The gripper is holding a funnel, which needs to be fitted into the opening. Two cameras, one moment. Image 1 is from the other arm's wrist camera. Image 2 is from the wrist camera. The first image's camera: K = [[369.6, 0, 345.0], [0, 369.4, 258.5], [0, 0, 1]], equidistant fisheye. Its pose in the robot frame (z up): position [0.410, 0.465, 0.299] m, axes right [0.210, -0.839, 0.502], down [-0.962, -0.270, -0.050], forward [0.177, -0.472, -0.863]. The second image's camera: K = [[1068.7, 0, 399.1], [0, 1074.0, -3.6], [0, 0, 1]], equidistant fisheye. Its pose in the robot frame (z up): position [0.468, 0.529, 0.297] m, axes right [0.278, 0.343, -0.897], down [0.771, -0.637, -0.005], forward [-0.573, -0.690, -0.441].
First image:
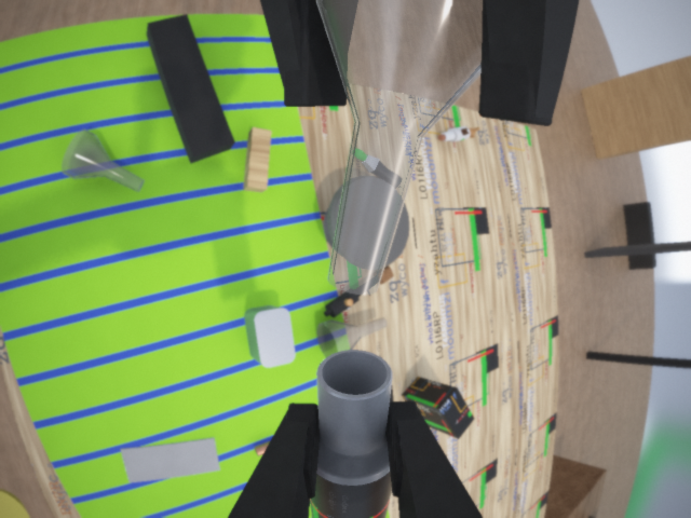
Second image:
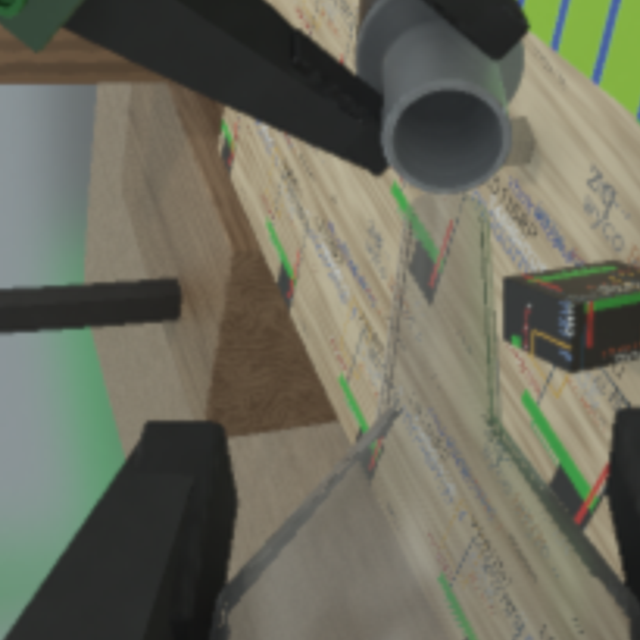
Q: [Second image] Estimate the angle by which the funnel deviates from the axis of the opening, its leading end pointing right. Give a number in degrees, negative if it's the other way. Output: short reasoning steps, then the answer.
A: Leading end at (446, 221)
50 mm back along its center line: (430, 615)
If it were straight, that would be at (473, 549)
The difference has a component of 50.8 px left
At about 12.11 px/mm, that's 50.8 / 12.11 = 4.2 mm
Its back end leans asin(4.2 / 50) = 5° that way, so its leading end points right
Answer: +5

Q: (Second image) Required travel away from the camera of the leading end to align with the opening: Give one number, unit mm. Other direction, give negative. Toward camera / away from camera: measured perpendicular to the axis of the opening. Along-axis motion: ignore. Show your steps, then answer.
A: The second image: leading end at (446, 221), opening at (448, 140)
The first image: leading end at (352, 283), opening at (354, 372)
Let g be the gap along the axis, d the offset away from the second image's camera, and s the offset to the right in the second image
s ≈ -1.1 mm
In the second image it looks 9.5 mm out along the axis: 0.47 g + 0.88 d + 0.01 s = 9.5
In the first image it looks 17.2 mm out along the axis: 0.75 g + 0.52 d + 0.42 s = 17.2
Solving: g = 25.5 mm, d = -2.8 mm
Answer: +2.8

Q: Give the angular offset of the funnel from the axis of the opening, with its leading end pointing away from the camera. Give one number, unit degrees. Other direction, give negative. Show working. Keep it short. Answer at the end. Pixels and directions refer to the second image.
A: If it were straight, the funnel would be seen about 32° from end-on
It's seen about 44° from end-on
Its back end leans 44 - 32 = 12° away from the camera, so its leading end points toward the camera
Answer: -12
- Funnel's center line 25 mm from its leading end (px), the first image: (382, 157)
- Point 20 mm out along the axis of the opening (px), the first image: (357, 301)
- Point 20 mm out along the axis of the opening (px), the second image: (455, 215)
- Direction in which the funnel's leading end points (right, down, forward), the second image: [0.06, -0.53, 0.84]
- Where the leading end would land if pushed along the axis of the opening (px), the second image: (438, 122)
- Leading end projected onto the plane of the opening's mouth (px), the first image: (350, 380)
